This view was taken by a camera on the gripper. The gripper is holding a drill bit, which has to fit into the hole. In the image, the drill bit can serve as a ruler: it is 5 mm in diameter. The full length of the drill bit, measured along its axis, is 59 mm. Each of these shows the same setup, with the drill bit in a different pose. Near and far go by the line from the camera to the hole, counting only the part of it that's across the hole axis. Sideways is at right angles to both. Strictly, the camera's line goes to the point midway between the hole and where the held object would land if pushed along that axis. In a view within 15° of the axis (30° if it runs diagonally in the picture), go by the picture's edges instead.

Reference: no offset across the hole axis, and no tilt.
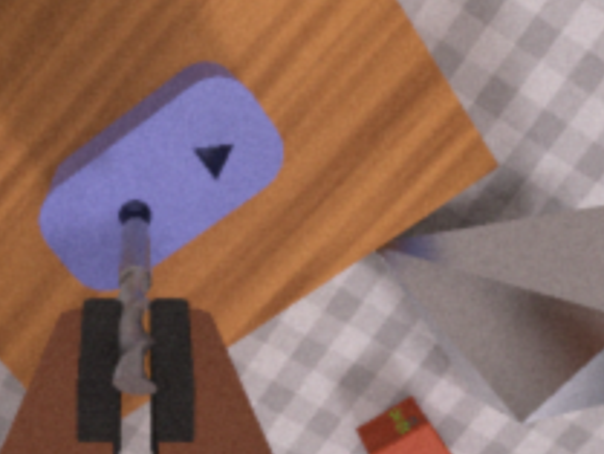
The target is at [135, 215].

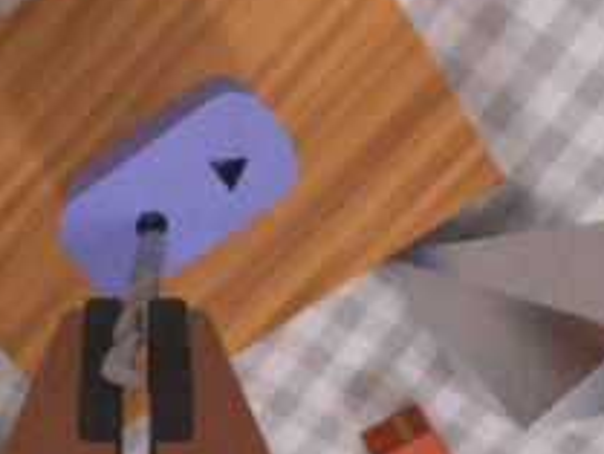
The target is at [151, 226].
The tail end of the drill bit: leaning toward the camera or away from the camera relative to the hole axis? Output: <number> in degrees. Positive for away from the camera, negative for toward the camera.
-3.8
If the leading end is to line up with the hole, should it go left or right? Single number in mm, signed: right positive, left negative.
-0.1
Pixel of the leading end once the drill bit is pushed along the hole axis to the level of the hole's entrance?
[151, 223]

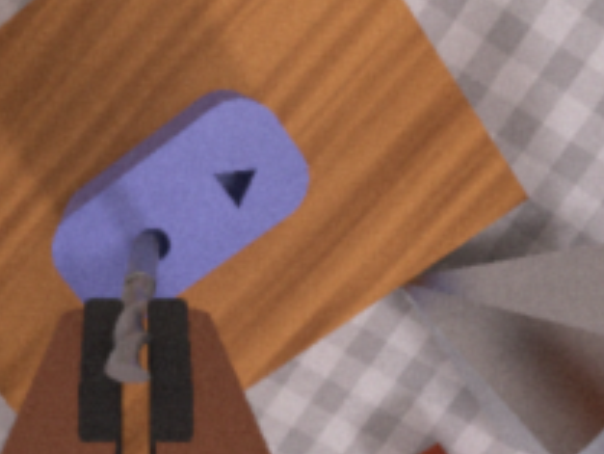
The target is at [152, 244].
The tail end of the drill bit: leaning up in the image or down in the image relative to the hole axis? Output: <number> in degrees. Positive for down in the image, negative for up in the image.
-0.2
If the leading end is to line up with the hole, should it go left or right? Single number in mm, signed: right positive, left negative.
+1.3
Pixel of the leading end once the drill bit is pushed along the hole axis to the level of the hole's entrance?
[145, 245]

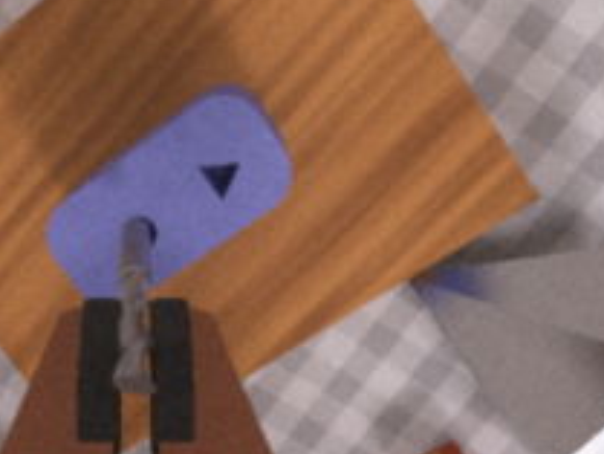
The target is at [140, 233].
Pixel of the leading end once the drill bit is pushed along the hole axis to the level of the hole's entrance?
[140, 219]

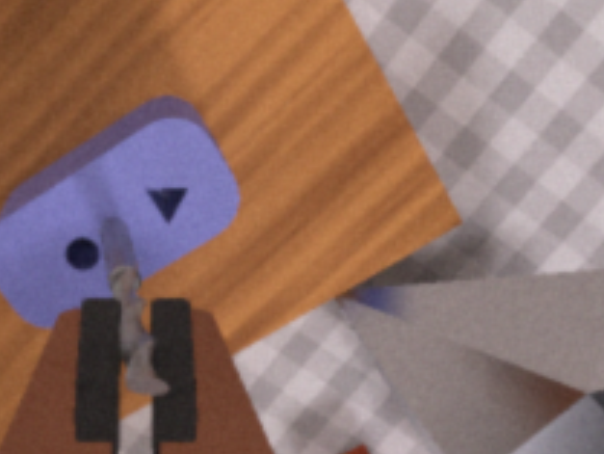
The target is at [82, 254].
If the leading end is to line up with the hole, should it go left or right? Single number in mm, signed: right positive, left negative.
-4.9
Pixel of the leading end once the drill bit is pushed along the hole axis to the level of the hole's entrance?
[114, 227]

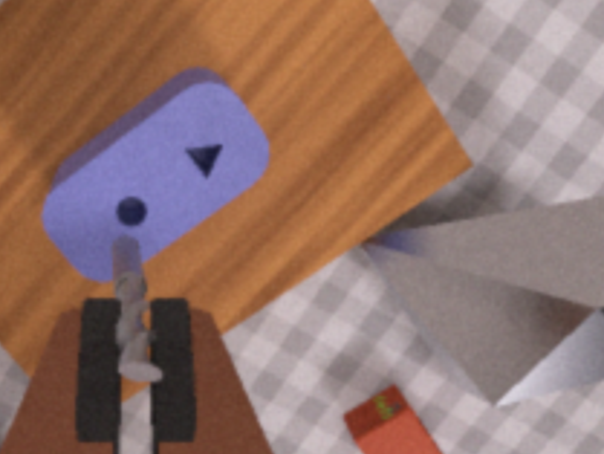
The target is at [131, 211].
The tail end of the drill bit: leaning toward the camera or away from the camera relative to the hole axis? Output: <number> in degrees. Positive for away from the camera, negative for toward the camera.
-4.7
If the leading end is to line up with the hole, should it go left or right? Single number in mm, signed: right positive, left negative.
+1.0
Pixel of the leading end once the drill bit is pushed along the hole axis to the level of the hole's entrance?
[126, 215]
